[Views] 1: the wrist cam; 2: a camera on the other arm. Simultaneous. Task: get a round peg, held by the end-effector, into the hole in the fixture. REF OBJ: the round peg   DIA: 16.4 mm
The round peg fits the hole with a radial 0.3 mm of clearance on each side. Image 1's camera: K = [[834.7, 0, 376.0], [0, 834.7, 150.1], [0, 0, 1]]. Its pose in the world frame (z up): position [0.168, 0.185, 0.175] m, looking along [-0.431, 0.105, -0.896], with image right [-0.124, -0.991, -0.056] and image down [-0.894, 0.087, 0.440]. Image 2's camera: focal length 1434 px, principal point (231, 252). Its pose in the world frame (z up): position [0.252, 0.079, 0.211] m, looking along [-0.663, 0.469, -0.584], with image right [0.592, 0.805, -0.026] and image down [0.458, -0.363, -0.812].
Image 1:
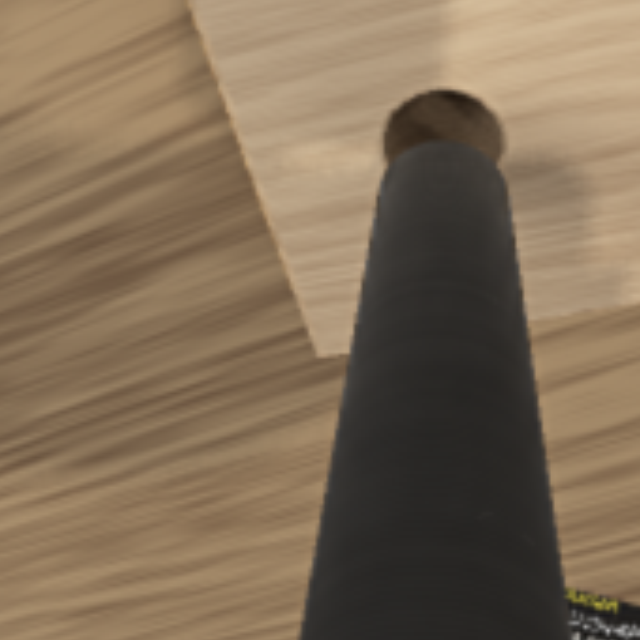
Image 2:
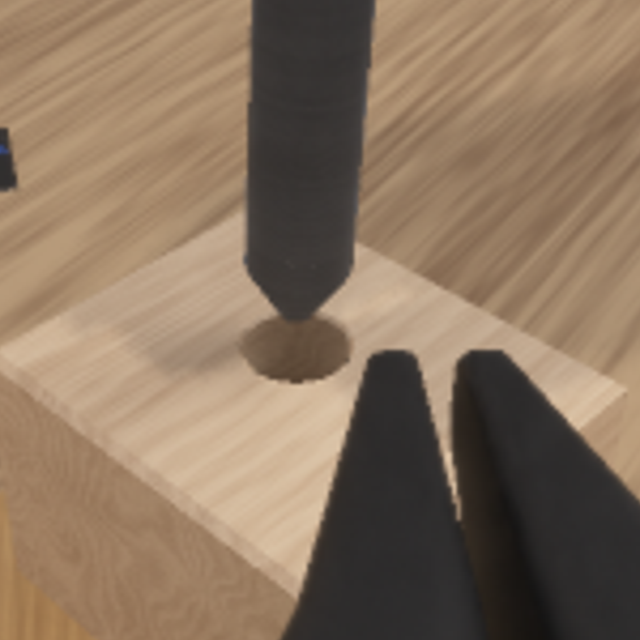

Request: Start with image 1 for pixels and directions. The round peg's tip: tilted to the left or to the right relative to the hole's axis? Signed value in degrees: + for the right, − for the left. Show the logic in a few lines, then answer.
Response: Tip at (443, 167)
50 mm back along its center line: (439, 423)
If it were straight, that would be at (453, 445)
The difference has a component of 13.3 px to the left
At about 12.21 px/mm, that's 13.3 / 12.21 = 1.1 mm
Its tail end leans asin(1.1 / 50) = 1° that way, so its tip points to the right
=> 1
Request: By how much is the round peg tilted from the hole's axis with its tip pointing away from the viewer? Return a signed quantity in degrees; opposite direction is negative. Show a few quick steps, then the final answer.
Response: Tip at (443, 167)
50 mm back along its center line: (439, 423)
If it were straight, that would be at (453, 445)
The difference has a component of 20.7 px toward the viewer
At about 9.13 px/mm, that's 20.7 / 9.13 = 2.3 mm
Its tail end leans asin(2.3 / 50) = 3° that way, so its tip points away from the viewer
=> 3
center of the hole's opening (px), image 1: (442, 147)
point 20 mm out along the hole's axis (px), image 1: (445, 218)
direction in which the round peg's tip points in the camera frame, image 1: [0.08, -0.40, 0.91]
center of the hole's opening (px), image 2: (295, 344)
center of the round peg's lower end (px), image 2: (295, 312)
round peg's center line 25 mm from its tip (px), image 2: (303, 179)
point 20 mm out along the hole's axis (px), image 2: (295, 240)
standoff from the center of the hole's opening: 6.3 mm
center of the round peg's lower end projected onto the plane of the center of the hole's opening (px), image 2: (295, 344)
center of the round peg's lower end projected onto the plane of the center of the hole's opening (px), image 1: (442, 147)
